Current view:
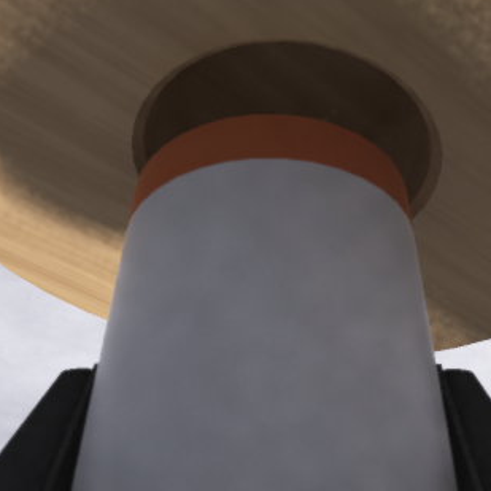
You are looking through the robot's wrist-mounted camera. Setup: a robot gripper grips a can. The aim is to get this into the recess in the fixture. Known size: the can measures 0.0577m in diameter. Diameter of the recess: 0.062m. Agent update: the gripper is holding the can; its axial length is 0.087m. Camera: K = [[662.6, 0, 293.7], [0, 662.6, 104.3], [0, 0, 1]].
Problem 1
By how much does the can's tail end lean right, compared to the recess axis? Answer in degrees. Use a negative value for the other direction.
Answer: 4

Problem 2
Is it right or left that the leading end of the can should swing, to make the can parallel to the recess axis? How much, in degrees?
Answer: right, 4°

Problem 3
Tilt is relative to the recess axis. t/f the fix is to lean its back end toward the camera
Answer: true

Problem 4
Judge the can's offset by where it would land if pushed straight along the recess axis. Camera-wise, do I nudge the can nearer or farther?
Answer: nearer

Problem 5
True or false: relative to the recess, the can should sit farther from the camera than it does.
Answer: False
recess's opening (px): [285, 165]
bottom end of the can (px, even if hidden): [271, 203]
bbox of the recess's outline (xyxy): [142, 48, 431, 254]
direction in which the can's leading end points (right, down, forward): [-0.01, -0.69, 0.73]
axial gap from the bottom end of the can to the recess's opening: 4.4 mm
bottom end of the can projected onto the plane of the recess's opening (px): [273, 188]
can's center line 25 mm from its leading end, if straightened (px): [261, 304]
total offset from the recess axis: 7.6 mm
